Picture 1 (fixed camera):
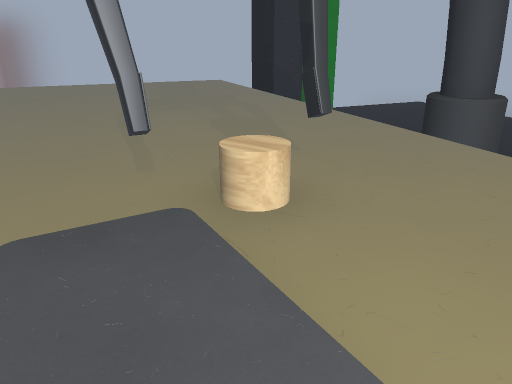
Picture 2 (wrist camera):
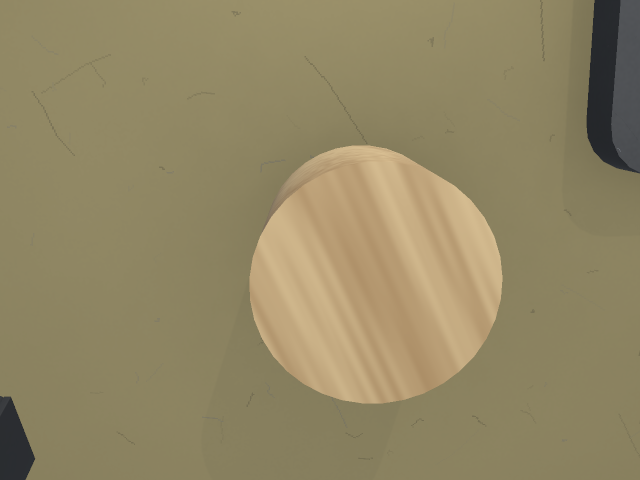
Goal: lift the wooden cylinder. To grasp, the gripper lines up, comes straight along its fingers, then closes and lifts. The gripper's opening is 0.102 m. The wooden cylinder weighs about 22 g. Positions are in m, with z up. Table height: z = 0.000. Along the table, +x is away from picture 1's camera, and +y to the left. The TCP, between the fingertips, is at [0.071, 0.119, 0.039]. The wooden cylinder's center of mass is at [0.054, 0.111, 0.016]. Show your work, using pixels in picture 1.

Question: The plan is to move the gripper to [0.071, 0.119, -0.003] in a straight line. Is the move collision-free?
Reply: Path of the gripper's tip: [239, 123] to [240, 191]
Height above the table: 0.039 m to -0.003 m
After 0.037 m, a finger hits the table at [307, 172].
Answer: No.
